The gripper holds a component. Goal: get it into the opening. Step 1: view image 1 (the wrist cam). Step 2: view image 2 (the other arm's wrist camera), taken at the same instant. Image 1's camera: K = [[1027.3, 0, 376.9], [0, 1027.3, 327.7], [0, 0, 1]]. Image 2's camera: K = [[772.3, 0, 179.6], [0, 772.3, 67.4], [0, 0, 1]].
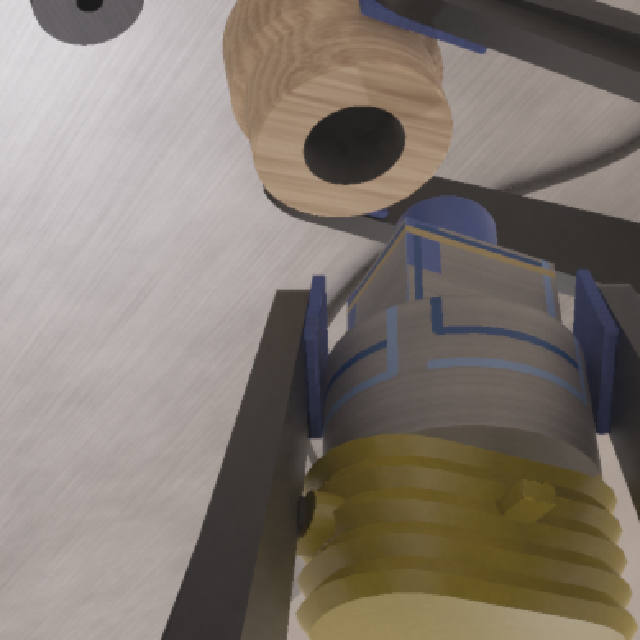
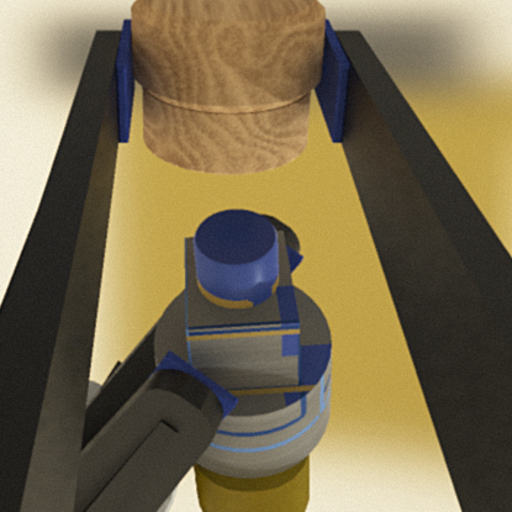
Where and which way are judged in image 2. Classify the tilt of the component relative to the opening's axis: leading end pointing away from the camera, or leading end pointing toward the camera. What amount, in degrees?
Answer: 10° toward
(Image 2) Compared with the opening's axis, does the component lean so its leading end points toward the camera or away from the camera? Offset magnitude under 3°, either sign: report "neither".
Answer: toward
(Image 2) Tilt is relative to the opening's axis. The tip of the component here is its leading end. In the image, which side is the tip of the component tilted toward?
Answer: Left
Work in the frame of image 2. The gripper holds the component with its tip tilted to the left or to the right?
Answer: The tip is tilted to the left.
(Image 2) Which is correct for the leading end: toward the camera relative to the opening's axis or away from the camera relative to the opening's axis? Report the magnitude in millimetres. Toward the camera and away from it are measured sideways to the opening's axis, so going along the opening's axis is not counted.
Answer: 11 mm toward
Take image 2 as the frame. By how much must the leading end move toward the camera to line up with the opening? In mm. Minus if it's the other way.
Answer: -11
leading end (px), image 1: (444, 229)
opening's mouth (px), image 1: (354, 146)
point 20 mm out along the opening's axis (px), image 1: (386, 258)
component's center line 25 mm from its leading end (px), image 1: (454, 388)
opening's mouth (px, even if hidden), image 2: (224, 137)
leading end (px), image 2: (235, 235)
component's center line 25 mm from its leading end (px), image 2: (242, 344)
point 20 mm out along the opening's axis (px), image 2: (222, 241)
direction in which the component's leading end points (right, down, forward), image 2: [-0.09, -0.86, -0.50]
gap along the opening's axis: 12 mm
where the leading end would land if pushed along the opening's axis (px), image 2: (237, 169)
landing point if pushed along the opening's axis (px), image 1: (424, 168)
